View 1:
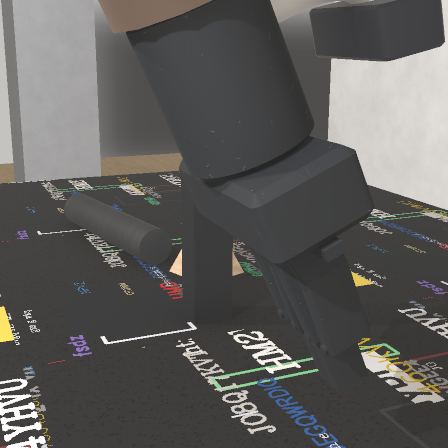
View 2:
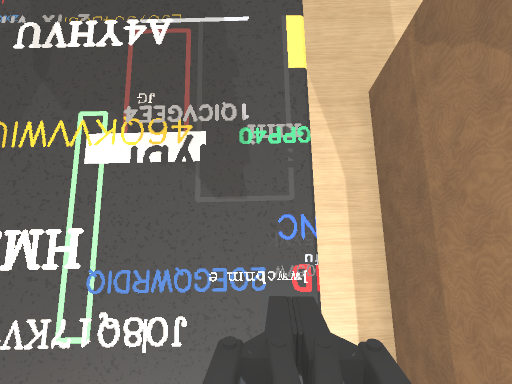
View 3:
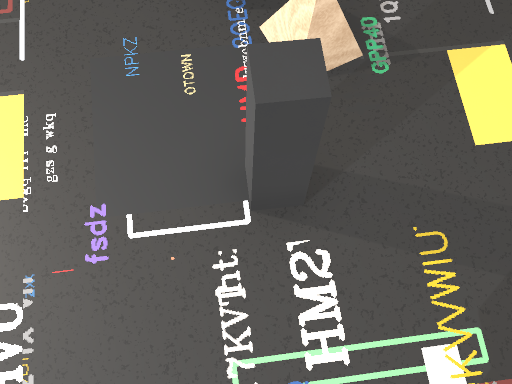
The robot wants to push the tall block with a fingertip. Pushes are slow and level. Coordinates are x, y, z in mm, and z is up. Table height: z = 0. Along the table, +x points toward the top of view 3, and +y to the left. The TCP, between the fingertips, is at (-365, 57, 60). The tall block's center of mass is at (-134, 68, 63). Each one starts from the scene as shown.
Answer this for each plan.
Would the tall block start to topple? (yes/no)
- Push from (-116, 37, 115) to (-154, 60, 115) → yes
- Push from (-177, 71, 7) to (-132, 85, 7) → no
